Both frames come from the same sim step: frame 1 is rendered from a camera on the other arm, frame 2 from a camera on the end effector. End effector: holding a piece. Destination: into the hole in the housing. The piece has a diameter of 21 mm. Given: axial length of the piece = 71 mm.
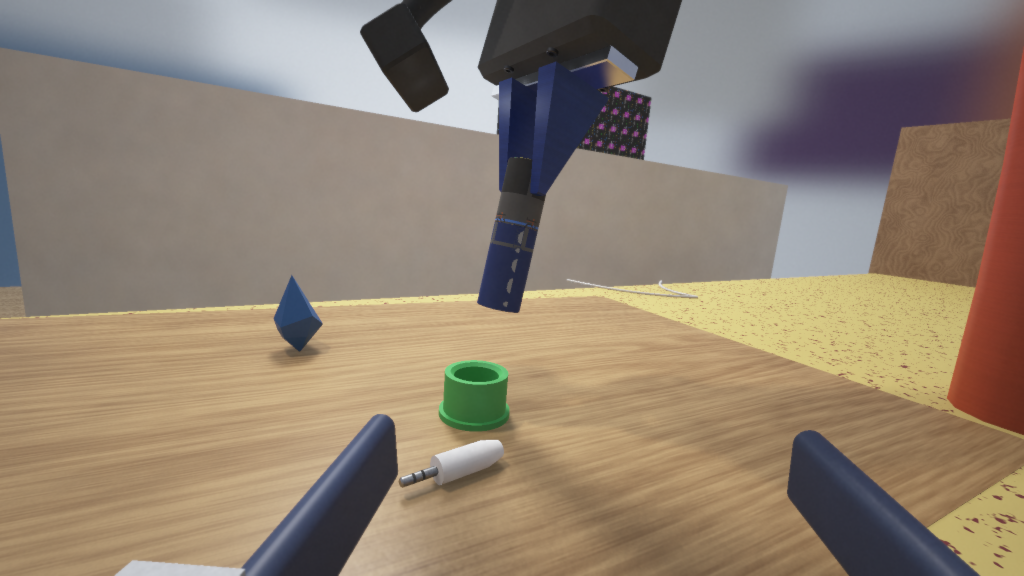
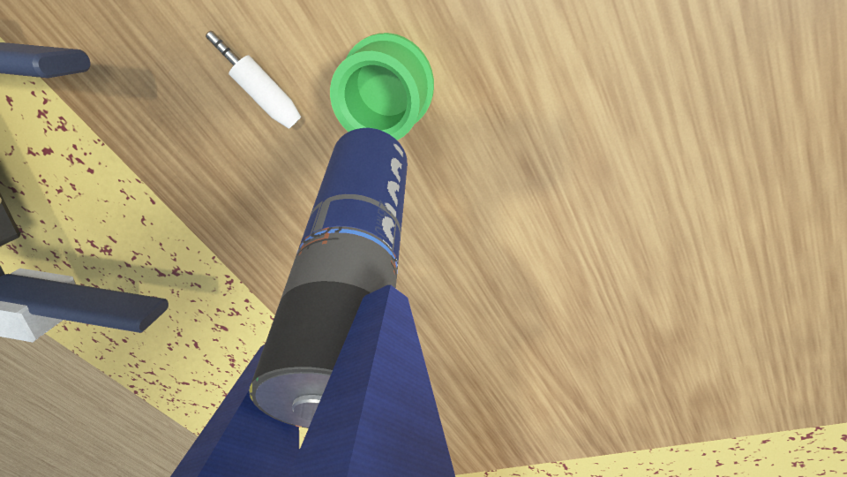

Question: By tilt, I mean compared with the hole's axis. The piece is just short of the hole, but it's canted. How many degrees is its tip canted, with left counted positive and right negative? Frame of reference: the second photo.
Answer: +7°
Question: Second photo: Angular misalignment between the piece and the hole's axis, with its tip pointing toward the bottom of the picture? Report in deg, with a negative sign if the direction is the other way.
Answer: -8
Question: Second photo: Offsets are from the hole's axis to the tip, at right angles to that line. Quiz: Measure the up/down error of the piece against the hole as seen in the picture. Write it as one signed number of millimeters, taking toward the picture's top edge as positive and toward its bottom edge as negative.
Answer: -7.7 mm
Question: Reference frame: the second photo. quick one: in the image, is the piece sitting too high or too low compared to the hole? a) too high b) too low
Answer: b
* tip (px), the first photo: x=498, y=307
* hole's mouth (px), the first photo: x=476, y=371
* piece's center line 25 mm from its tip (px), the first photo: x=509, y=257
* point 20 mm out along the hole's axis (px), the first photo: x=479, y=331
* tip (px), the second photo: x=370, y=161
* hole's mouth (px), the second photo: x=374, y=100
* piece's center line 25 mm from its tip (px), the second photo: x=357, y=218
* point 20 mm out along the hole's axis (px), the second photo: x=357, y=120
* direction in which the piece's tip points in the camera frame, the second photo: [0.02, -0.68, 0.73]
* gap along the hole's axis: 30.8 mm
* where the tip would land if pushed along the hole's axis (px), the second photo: x=393, y=124
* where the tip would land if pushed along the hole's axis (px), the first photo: x=493, y=368
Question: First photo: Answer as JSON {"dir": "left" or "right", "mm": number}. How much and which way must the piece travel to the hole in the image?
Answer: {"dir": "left", "mm": 8.2}
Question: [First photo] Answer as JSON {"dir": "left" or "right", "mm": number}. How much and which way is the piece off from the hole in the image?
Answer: {"dir": "right", "mm": 8.2}
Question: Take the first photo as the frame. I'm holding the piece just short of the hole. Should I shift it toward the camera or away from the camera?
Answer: I should shift it toward the camera.
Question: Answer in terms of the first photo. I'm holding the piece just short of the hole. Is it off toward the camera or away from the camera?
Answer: It's off away from the camera.
